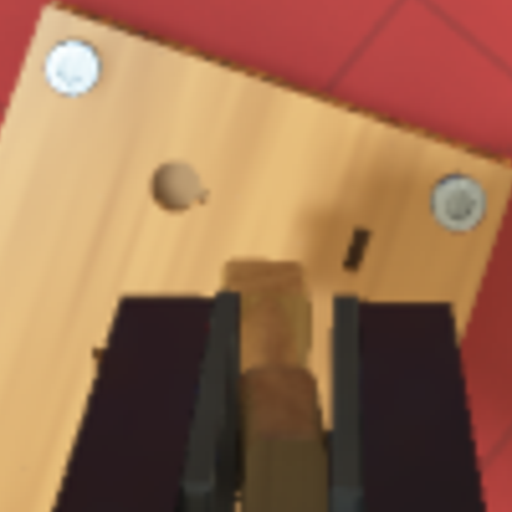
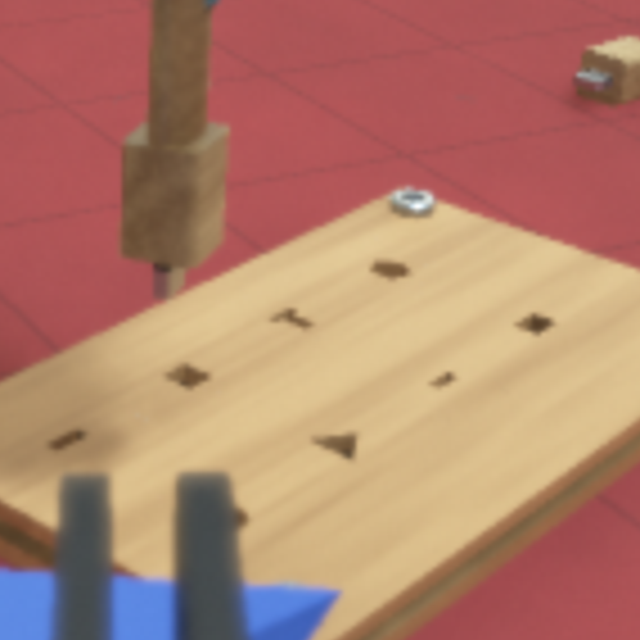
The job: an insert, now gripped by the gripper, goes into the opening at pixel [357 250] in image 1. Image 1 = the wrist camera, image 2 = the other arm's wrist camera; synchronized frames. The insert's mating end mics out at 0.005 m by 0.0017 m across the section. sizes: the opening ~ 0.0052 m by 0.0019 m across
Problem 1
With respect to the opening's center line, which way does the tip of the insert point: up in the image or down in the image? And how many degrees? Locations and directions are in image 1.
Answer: 1° up

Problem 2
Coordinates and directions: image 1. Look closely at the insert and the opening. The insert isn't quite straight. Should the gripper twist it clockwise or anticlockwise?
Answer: clockwise

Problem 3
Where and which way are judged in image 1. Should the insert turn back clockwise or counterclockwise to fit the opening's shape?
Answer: clockwise

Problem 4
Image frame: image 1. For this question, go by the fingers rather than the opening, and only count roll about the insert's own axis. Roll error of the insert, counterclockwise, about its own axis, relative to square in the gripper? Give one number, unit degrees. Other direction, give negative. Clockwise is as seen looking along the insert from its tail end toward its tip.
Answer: 0

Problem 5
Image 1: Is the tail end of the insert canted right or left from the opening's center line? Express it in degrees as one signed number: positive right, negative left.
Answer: 2

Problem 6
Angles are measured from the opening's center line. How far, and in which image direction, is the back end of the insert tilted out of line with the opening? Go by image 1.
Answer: 2° to the right

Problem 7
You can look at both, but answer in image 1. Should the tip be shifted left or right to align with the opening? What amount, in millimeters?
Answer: 11.0 mm right
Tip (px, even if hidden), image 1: [260, 292]
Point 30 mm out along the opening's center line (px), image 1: [370, 324]
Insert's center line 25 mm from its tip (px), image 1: [269, 373]
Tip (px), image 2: [169, 291]
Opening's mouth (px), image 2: [66, 440]
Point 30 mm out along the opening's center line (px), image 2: [79, 191]
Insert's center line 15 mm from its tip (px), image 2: [175, 152]
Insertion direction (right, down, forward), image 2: [-0.02, 0.84, 0.55]
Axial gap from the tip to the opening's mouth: 21.4 mm
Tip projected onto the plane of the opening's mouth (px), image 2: [154, 466]
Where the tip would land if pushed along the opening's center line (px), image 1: [261, 243]

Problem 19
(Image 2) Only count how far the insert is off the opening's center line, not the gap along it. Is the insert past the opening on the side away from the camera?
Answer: No

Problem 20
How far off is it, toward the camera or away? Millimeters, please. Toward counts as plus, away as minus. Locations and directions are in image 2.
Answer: +4.5 mm
